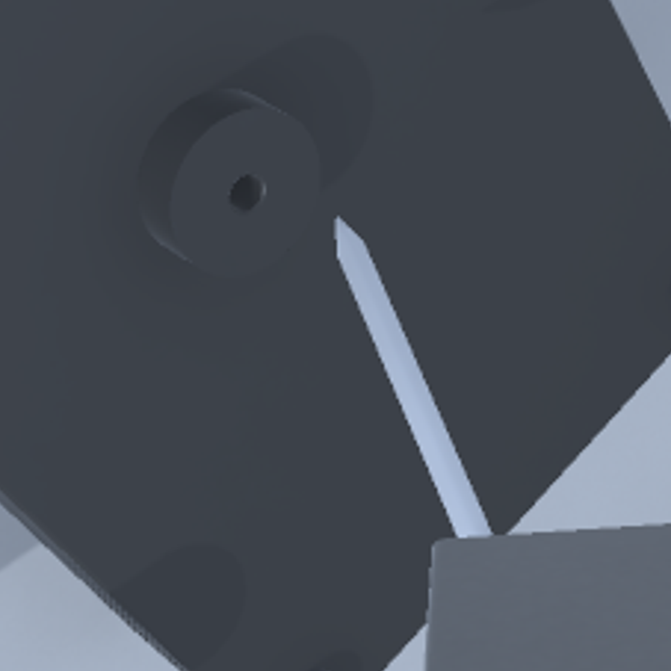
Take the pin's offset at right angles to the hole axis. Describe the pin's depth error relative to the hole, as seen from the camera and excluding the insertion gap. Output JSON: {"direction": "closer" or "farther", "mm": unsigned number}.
{"direction": "farther", "mm": 1.6}
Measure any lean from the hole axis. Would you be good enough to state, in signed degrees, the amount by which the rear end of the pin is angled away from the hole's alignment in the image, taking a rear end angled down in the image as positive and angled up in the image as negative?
+27°
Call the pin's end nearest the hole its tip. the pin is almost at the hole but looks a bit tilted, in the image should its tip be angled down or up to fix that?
its tip should be angled down.
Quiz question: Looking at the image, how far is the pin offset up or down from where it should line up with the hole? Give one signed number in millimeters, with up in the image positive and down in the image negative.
+1.7 mm
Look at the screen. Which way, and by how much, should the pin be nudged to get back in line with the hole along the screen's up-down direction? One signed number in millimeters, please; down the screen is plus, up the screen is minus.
+1.7 mm
